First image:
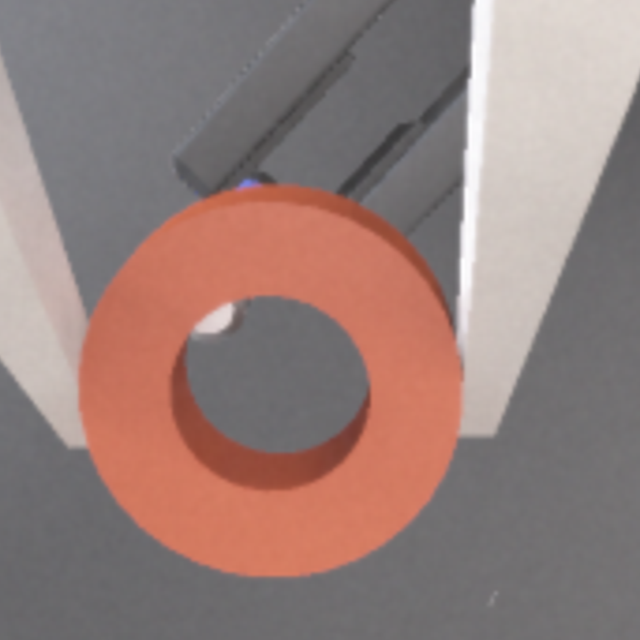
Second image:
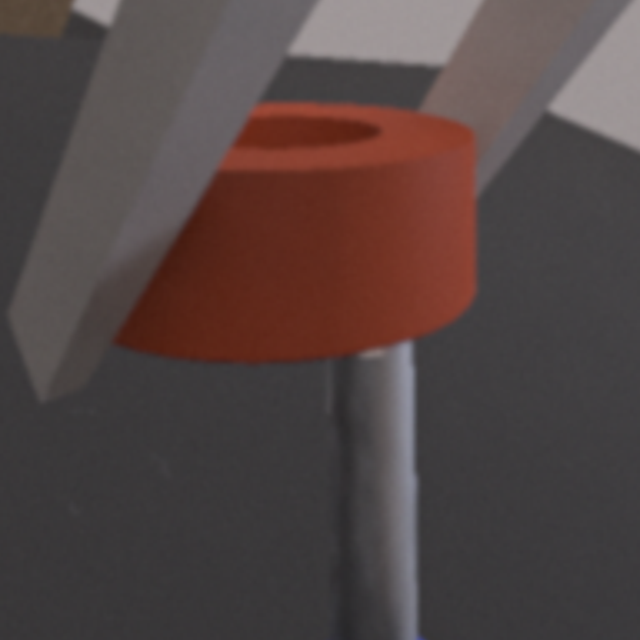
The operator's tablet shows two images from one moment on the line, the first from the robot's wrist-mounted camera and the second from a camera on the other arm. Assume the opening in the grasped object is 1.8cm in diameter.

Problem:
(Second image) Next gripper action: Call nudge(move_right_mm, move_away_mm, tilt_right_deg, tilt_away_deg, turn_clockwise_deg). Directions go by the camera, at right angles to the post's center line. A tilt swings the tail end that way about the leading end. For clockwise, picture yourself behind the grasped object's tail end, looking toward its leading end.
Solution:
nudge(8.2, 1.4, -2, 1, 0)
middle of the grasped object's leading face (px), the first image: (278, 363)
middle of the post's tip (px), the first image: (208, 309)
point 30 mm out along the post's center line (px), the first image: (176, 389)
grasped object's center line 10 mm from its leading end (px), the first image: (272, 387)
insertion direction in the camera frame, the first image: [0.01, -0.28, 0.96]
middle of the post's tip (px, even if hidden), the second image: (370, 325)
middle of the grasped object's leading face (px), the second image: (276, 287)
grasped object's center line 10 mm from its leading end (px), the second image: (280, 166)
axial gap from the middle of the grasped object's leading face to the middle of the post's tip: 3.9 mm
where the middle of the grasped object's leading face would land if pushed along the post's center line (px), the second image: (275, 336)
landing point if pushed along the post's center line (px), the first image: (280, 353)
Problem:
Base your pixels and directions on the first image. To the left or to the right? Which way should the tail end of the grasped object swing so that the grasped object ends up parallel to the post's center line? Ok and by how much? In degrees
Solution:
1° right
